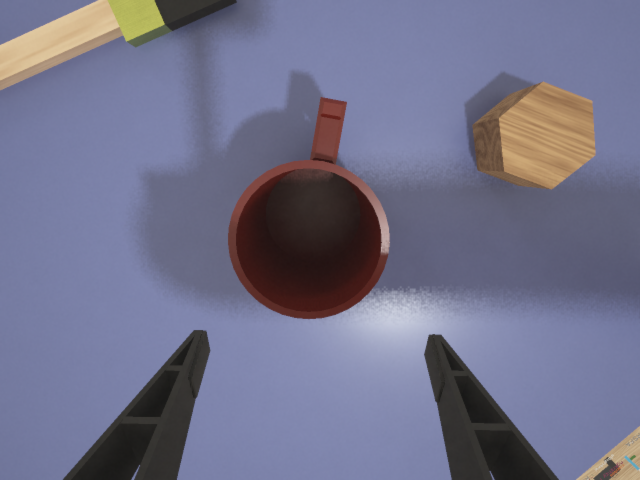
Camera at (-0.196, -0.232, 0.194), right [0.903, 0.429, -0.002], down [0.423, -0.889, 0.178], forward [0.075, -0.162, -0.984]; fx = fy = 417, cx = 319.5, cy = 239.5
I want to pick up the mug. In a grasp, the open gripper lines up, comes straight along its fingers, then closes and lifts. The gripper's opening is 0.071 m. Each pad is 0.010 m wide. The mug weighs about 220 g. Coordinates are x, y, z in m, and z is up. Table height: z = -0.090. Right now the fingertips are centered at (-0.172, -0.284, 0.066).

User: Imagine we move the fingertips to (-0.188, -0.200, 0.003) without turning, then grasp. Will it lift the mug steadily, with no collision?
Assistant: No.
